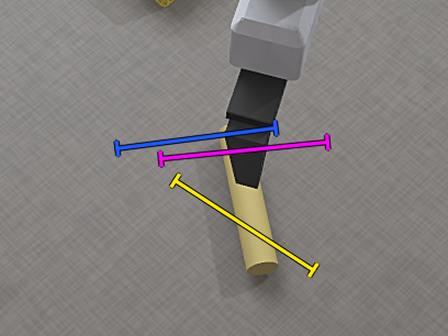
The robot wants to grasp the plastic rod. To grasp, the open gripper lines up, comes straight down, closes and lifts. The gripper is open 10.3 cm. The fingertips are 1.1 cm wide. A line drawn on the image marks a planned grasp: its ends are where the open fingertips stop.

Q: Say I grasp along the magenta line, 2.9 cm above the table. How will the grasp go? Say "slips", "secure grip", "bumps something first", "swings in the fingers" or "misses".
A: misses
